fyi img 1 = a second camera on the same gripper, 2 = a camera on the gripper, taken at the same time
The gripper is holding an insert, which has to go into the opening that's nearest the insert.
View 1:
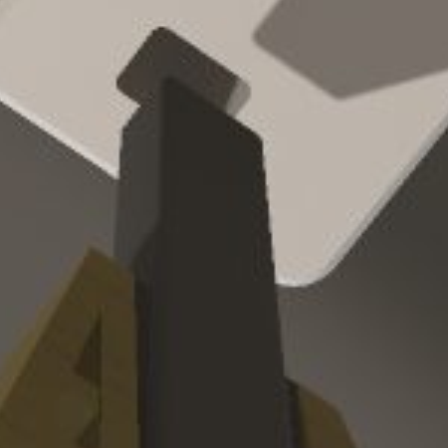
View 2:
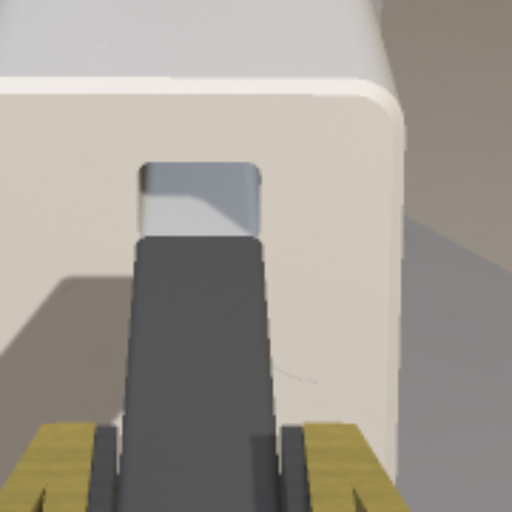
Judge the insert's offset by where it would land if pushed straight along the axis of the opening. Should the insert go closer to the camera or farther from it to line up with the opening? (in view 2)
Closer
